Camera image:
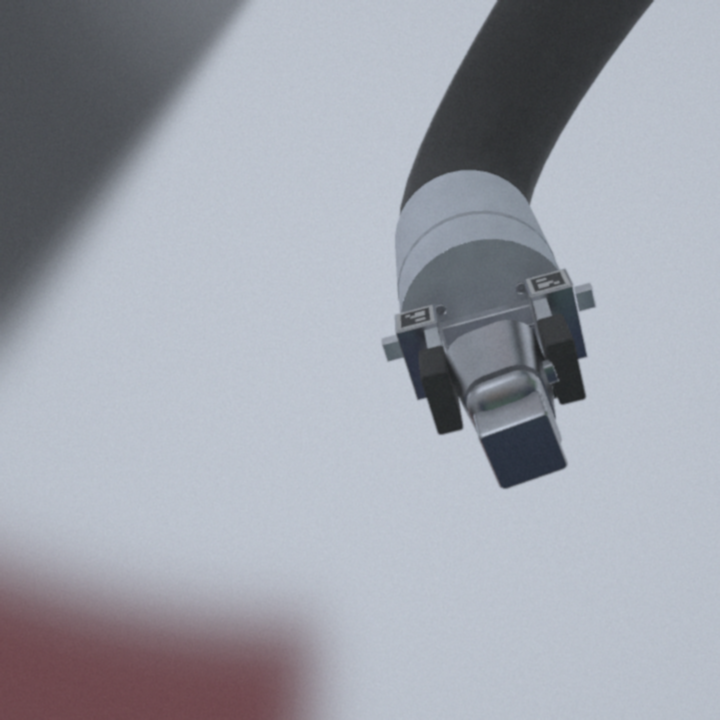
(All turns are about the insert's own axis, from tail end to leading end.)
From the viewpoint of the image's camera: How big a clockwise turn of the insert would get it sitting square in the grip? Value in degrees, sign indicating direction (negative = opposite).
6

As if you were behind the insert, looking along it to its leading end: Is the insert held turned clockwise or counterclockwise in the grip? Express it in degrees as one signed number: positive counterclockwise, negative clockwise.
-6

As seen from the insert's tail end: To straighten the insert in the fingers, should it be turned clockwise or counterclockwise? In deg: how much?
6° counterclockwise
